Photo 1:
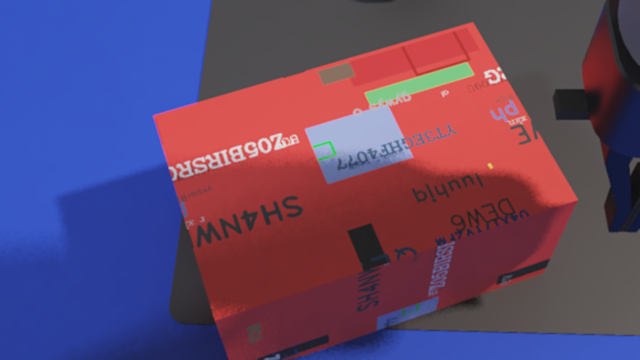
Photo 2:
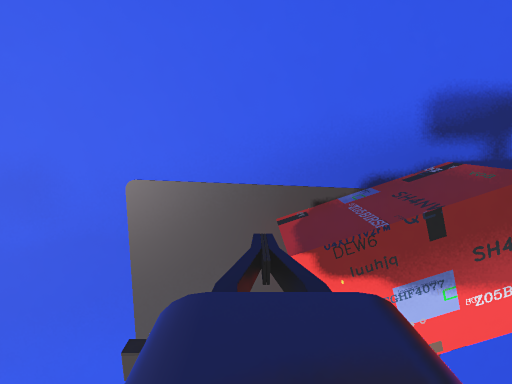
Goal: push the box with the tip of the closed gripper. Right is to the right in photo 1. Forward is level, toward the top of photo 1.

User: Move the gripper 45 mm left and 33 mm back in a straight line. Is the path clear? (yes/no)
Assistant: yes
